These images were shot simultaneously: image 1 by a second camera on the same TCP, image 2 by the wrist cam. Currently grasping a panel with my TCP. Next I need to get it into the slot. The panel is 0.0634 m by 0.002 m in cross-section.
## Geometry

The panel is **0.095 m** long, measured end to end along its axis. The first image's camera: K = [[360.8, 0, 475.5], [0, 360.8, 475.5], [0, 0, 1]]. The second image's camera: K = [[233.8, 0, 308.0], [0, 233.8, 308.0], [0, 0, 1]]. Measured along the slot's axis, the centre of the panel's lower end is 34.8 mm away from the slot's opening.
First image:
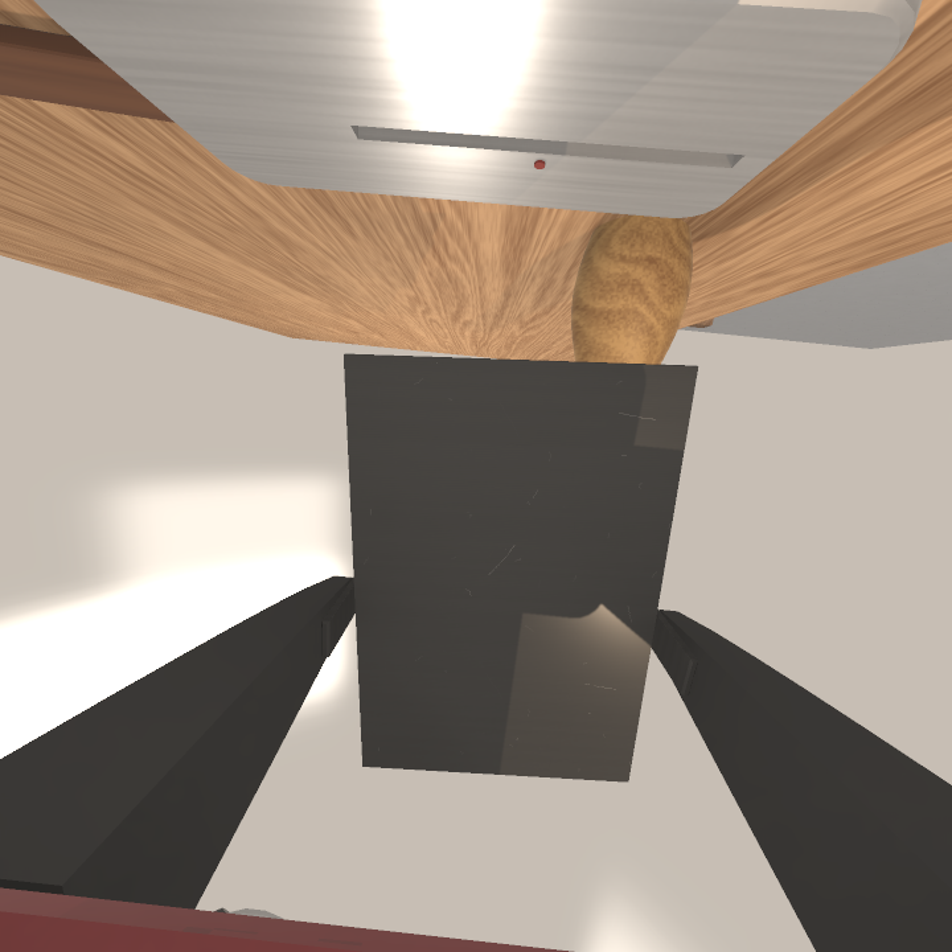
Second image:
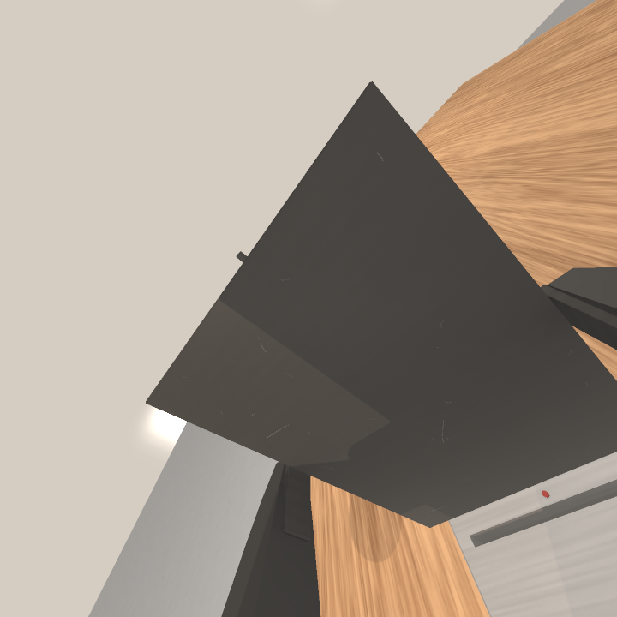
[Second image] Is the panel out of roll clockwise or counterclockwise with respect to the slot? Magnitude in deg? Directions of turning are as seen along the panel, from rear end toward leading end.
clockwise, 2 degrees

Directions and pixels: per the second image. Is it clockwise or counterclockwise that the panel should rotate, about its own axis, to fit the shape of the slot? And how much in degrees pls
counterclockwise, 2 degrees

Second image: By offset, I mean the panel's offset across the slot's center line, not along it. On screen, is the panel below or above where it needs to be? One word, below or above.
below

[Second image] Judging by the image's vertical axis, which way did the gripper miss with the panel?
Down
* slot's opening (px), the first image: (542, 146)
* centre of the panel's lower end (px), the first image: (518, 360)
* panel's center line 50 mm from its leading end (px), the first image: (504, 605)
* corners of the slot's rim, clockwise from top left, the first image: (350, 125), (745, 155), (731, 168), (358, 139)
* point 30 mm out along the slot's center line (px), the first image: (520, 334)
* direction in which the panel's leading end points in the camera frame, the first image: [0.04, -0.97, -0.23]
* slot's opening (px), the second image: (557, 509)
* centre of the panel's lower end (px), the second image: (521, 485)
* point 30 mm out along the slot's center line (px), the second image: (519, 478)
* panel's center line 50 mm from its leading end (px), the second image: (406, 410)
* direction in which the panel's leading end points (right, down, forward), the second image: [0.77, 0.55, 0.30]
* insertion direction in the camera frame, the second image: [0.73, 0.60, 0.33]
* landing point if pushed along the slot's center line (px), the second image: (567, 522)
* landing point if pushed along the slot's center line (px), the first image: (545, 132)
